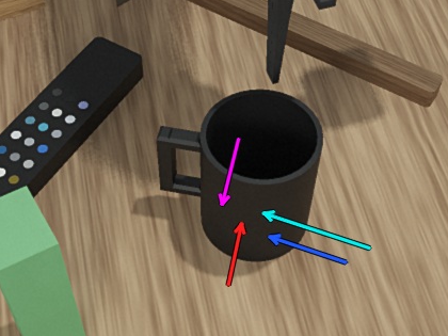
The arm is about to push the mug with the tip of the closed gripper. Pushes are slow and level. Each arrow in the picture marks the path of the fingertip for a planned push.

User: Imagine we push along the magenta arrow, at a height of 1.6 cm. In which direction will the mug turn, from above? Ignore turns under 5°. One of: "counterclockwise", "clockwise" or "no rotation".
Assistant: counterclockwise

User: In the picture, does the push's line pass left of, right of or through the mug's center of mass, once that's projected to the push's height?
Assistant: Left of it

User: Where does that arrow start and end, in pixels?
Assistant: From (238, 139) to (222, 204)
